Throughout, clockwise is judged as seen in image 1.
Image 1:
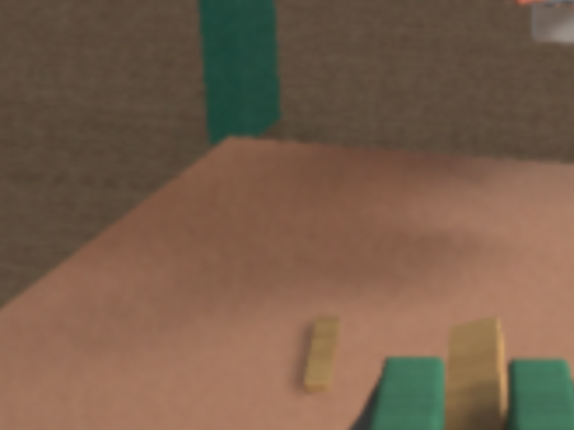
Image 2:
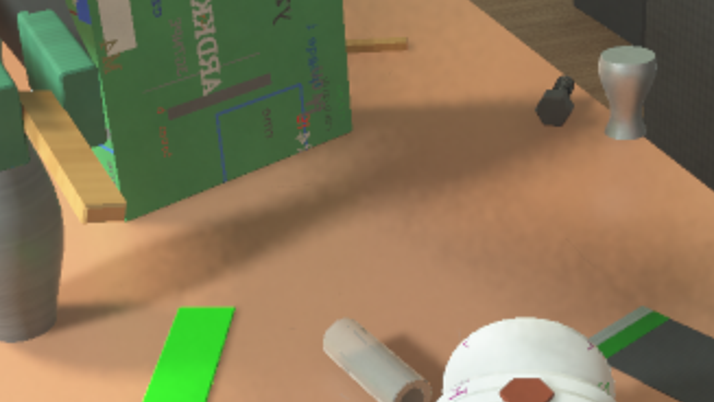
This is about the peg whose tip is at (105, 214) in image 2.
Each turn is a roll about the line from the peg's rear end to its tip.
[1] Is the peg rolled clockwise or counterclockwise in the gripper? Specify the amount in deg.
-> Counterclockwise, 15°
